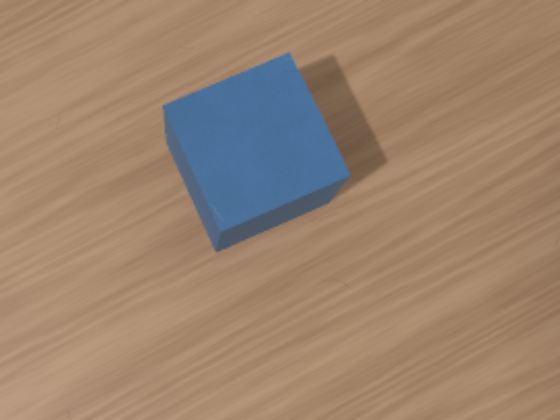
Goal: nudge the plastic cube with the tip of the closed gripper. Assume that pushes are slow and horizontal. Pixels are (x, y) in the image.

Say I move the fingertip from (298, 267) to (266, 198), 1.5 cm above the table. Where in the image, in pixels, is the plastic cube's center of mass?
(250, 157)

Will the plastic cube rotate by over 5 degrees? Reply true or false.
false
